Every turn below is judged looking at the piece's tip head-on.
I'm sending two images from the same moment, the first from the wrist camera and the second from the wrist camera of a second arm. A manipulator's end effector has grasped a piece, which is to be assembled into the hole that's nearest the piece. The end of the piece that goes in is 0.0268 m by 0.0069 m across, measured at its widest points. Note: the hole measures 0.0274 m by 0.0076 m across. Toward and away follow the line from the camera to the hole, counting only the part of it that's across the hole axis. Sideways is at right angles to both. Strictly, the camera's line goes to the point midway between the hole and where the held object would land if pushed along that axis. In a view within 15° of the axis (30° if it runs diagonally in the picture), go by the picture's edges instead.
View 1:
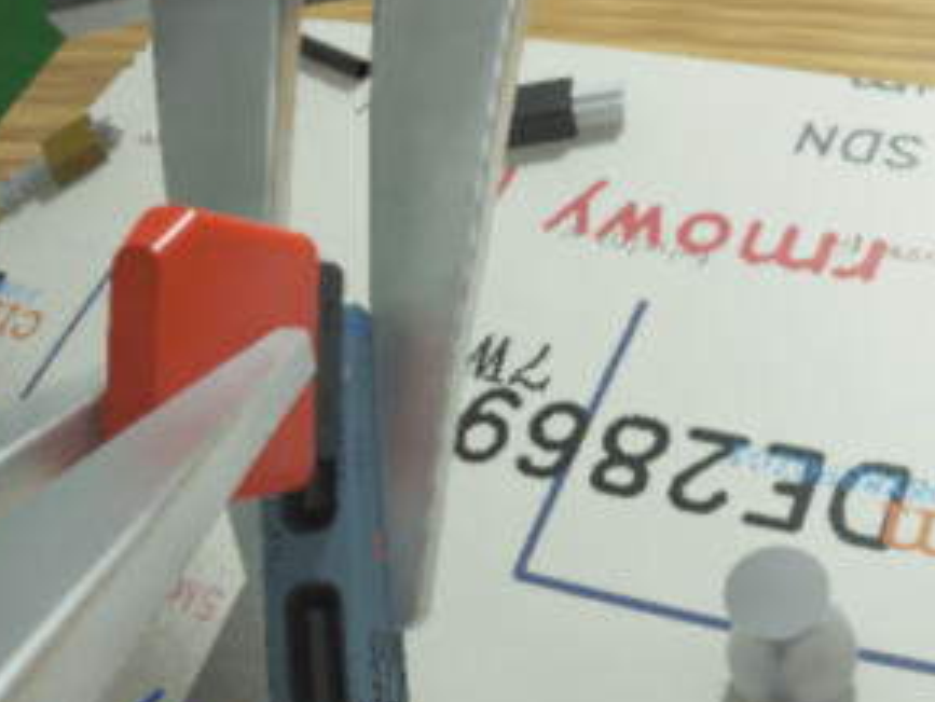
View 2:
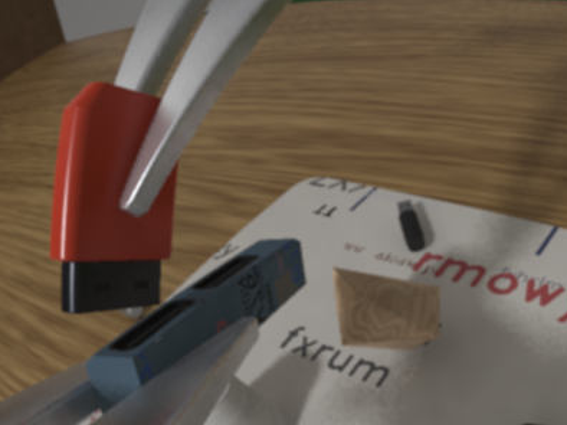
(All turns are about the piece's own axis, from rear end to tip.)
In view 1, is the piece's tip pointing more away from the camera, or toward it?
away
